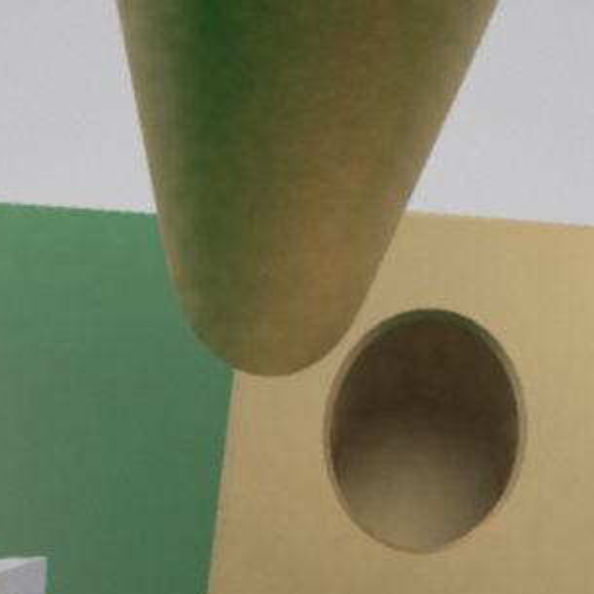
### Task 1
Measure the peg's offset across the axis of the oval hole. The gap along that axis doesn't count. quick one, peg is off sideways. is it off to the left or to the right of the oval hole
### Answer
to the left

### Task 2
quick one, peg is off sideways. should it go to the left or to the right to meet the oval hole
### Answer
to the right

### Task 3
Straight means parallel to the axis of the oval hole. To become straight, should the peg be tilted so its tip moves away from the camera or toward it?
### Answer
It should be tilted so its tip moves toward the camera.

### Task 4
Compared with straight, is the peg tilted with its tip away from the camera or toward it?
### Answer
It's tilted with its tip away from the camera.

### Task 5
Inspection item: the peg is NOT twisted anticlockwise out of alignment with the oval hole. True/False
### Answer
False

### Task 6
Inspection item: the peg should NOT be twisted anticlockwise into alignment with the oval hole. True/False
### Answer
True

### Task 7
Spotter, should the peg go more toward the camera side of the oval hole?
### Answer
Yes

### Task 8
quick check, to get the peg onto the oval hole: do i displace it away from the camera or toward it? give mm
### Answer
toward the camera, 2 mm

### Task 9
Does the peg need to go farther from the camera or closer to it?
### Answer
Closer to the camera, by 2 mm.

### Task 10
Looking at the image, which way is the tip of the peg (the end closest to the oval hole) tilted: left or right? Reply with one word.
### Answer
left

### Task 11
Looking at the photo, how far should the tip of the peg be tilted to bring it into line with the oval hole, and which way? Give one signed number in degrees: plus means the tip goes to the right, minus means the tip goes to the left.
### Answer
5°

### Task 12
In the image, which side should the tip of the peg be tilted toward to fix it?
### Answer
Right
